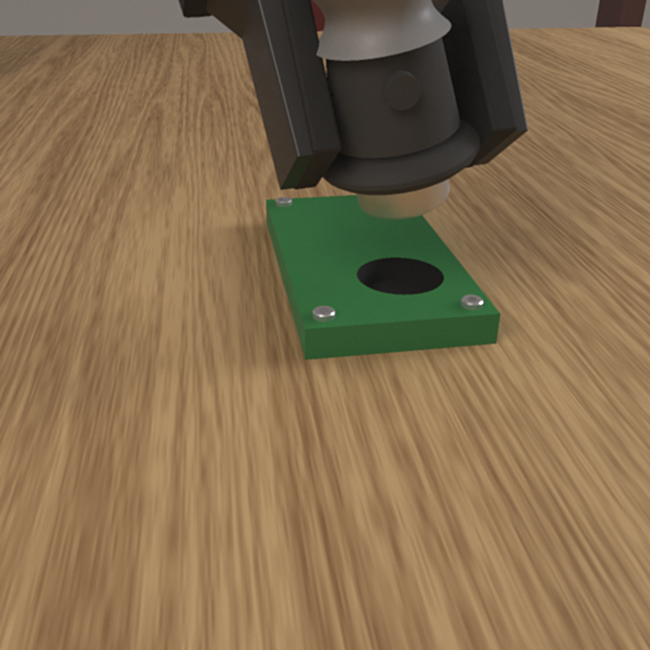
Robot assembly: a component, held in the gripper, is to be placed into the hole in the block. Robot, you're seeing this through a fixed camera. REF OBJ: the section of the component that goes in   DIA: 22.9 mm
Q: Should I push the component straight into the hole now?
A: No. Swing the component's top 10° to the right and 7° away from the viewer, pivoting on its lower end. Shift the component 4 mm away from the viewer. Then push it straight in.
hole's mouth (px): [400, 275]
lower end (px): [403, 198]
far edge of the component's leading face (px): [404, 179]
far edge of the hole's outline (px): [401, 257]
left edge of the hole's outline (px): [356, 272]
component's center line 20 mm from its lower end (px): [393, 122]
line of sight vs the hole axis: 65°
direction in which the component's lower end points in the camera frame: [0.19, 0.80, 0.57]
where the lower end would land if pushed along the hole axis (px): [398, 281]
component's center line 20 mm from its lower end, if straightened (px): [408, 118]
